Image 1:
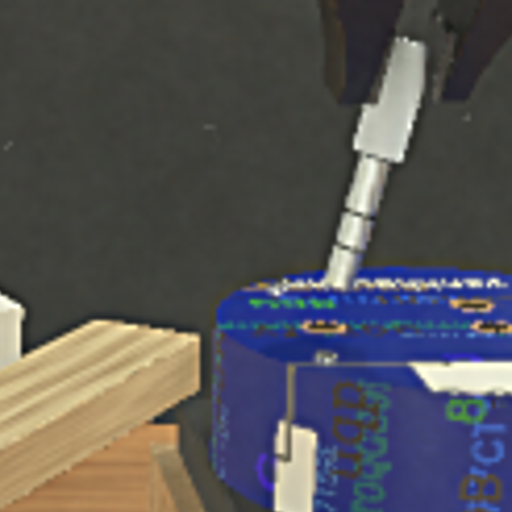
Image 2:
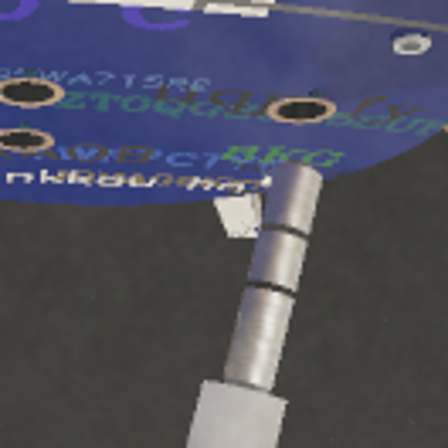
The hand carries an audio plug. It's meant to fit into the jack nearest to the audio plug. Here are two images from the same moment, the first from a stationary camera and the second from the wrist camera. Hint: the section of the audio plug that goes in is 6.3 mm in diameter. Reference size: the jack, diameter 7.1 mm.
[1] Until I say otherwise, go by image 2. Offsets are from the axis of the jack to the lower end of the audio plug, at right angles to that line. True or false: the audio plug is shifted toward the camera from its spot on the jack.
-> True
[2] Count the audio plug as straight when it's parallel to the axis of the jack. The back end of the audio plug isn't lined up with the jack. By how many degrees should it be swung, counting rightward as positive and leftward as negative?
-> +15°
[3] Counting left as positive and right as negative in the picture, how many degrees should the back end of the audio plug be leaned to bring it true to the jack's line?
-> -15°
